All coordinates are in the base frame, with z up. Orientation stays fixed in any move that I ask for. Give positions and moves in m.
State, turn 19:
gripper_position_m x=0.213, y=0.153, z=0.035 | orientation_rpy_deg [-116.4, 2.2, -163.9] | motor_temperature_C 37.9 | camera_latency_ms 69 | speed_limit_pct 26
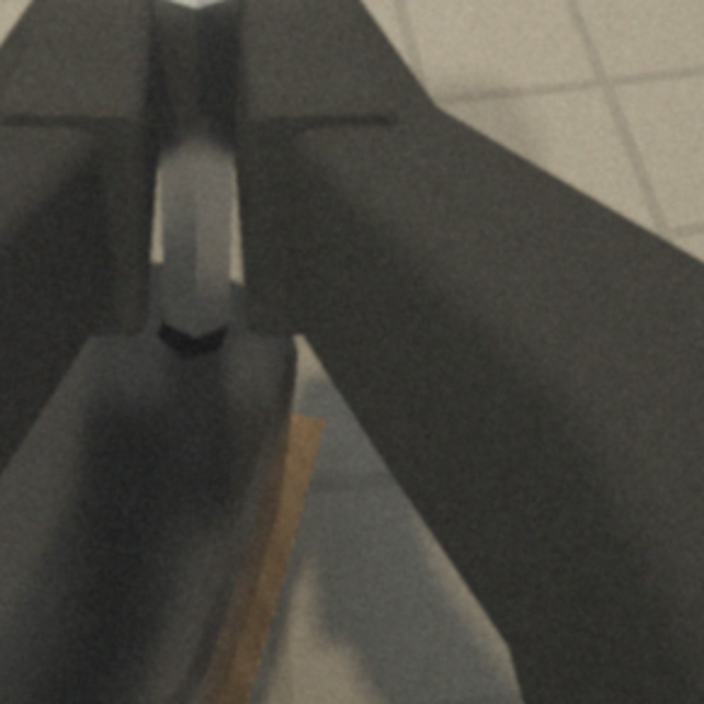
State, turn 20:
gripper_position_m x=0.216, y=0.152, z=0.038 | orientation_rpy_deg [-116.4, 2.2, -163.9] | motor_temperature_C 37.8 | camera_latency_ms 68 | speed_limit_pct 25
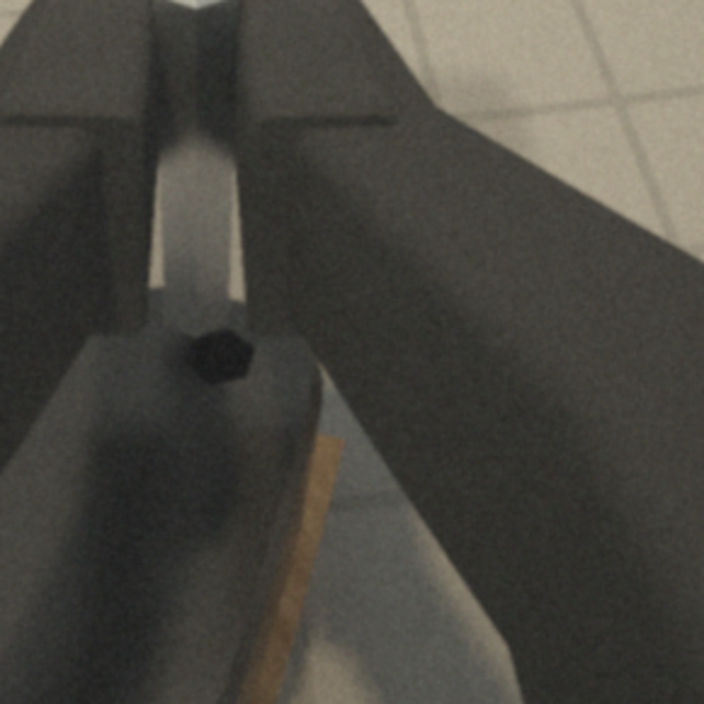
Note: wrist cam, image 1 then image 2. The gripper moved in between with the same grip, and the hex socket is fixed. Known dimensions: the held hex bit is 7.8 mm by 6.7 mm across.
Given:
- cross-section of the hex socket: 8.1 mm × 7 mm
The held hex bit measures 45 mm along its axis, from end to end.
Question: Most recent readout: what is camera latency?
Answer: 68 ms

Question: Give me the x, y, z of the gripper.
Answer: x=0.216, y=0.152, z=0.038

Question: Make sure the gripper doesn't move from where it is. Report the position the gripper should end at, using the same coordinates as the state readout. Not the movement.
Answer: x=0.216, y=0.152, z=0.038

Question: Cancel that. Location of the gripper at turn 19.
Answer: x=0.213, y=0.153, z=0.035
